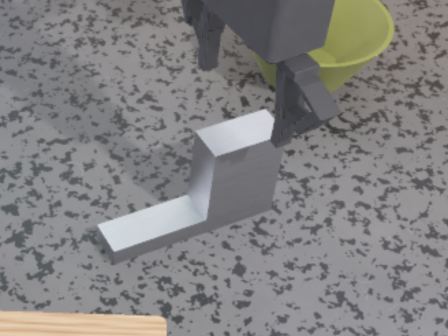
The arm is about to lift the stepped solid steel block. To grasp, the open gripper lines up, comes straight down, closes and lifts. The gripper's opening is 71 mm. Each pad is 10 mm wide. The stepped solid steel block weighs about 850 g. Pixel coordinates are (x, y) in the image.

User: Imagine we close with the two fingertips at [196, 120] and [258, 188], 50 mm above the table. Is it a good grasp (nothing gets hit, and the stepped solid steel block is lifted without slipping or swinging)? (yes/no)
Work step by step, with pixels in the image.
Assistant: Way in: clear.
The fingers overlap it by 19 mm from their tips.
Width at the pads: 26 mm
Once gripped, the pads press on it head-on.
Weight: about 850 g
Center of mass: [218, 183], 6 mm horizontally from the middle of where it's gripped
The pads can hold that.
Answer: yes
